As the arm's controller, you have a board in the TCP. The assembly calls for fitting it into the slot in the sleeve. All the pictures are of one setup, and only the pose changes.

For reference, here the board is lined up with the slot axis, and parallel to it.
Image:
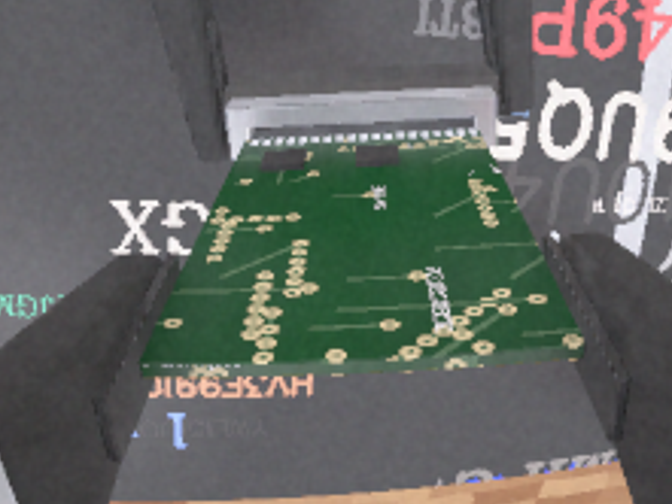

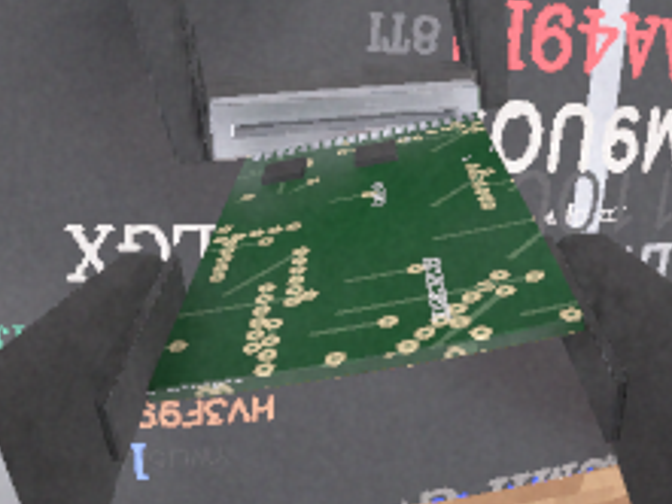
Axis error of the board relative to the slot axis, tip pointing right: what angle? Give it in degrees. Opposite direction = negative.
6
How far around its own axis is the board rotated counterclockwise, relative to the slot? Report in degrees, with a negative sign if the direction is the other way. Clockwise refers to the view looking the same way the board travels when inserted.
8
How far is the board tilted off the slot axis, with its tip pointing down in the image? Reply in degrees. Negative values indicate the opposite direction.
-3
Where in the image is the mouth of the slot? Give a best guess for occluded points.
(347, 123)
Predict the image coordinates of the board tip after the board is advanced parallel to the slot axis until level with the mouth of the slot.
(358, 129)
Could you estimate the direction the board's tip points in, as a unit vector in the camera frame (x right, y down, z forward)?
[-0.02, -0.32, 0.95]
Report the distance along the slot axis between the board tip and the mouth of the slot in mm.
Unclear when looking along the axis: about 0 to 12 mm. A side view would settle it.

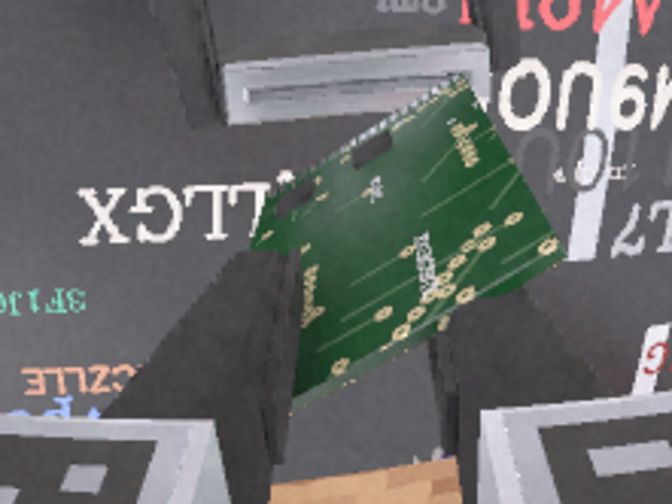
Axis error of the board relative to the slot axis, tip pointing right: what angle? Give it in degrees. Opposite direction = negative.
5
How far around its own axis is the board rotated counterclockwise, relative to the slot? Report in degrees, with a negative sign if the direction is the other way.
30
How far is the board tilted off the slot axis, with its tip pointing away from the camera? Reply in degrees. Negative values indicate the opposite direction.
2
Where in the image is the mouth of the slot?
(359, 86)
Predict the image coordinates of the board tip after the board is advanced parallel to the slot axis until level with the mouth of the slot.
(358, 123)
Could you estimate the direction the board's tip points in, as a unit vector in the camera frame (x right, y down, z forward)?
[-0.02, -0.32, 0.95]
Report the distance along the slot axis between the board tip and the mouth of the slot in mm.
Unclear when looking along the axis: about 1 to 15 mm. A side view would settle it.

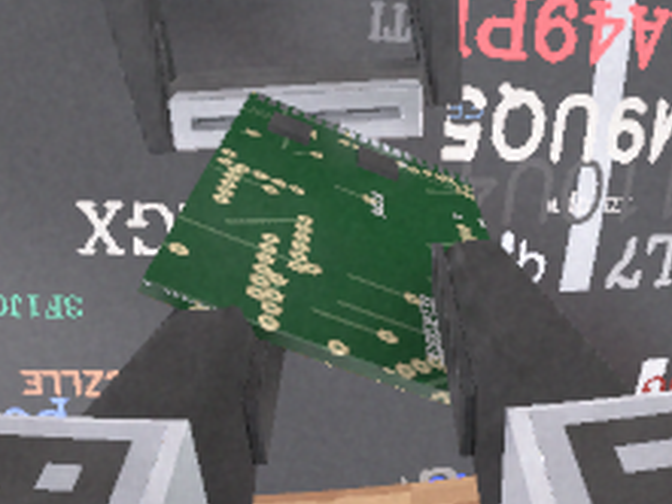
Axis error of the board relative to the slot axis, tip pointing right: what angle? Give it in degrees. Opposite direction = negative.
2
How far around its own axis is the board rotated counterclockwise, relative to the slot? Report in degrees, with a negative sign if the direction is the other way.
-26
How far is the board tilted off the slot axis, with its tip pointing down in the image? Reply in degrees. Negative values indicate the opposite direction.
-1
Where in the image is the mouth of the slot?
(295, 118)
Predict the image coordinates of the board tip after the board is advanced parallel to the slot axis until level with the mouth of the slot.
(357, 116)
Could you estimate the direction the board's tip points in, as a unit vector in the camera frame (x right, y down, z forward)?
[-0.02, -0.32, 0.95]
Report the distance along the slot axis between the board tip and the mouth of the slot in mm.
Unclear when looking along the axis: about 6 to 22 mm. A side view would settle it.

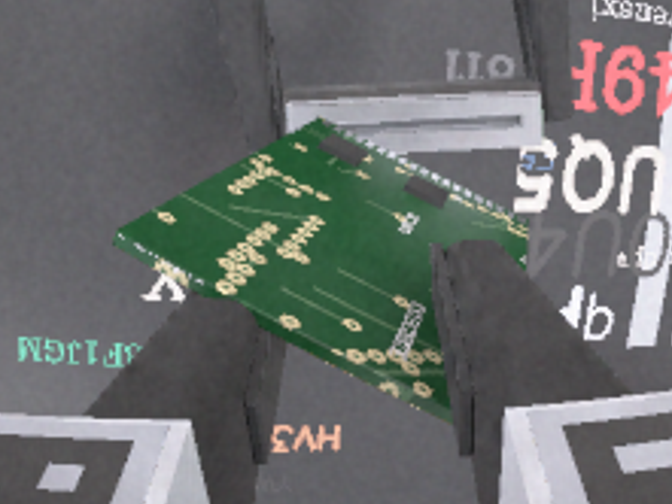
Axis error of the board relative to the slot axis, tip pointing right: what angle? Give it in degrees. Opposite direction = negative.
12
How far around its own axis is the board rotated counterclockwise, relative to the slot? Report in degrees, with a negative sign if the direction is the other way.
-27
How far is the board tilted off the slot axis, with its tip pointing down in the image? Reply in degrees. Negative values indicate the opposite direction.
-1
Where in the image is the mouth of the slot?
(416, 126)
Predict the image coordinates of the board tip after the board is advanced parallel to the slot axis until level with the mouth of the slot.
(417, 157)
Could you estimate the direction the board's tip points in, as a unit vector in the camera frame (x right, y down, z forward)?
[0.20, -0.20, 0.96]
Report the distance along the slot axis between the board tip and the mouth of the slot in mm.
Unclear when looking along the axis: about 5 to 20 mm. A side view would settle it.

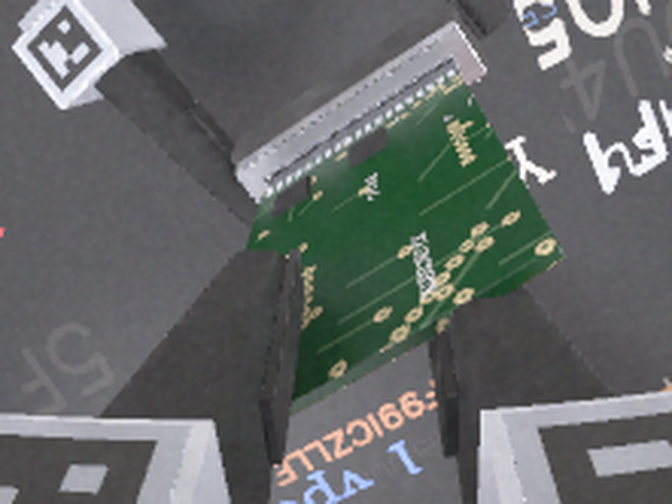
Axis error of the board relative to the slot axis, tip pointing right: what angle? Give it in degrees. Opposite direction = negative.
0
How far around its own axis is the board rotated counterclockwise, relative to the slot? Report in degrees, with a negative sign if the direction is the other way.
0
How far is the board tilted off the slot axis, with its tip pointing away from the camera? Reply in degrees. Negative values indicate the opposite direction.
0
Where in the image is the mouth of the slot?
(358, 125)
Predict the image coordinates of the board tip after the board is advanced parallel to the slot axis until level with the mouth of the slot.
(359, 126)
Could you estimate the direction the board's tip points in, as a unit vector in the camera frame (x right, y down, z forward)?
[-0.03, -0.33, 0.94]
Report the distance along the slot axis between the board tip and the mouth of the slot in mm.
5.4 mm

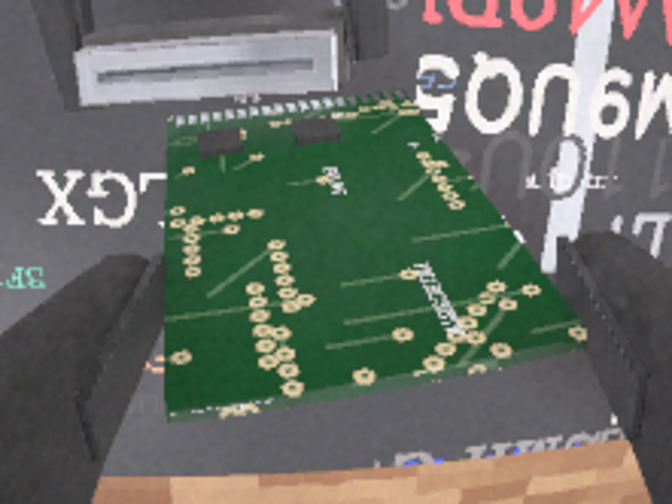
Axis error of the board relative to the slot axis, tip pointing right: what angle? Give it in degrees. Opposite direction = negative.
-12
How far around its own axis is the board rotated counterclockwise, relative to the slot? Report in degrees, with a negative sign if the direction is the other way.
0
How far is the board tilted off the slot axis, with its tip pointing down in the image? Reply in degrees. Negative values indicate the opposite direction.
-7
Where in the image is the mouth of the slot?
(201, 71)
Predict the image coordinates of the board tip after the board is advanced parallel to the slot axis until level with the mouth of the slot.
(292, 93)
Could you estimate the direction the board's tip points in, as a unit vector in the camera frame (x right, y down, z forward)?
[-0.24, -0.42, 0.88]
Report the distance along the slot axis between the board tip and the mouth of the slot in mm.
9.7 mm

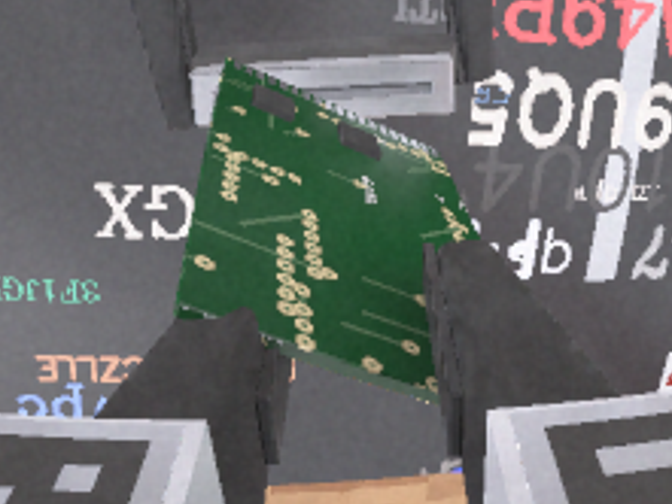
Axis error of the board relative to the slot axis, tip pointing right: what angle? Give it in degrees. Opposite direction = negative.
-6
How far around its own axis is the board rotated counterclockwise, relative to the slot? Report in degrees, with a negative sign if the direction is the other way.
-30
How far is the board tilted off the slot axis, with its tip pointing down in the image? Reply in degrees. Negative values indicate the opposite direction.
-7
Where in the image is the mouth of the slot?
(321, 93)
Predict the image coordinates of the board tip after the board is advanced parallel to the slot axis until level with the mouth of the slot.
(336, 93)
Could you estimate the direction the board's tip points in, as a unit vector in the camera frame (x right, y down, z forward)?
[-0.12, -0.41, 0.90]
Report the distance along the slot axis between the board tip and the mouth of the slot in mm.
Unclear when looking along the axis: about 3 to 18 mm. A side view would settle it.
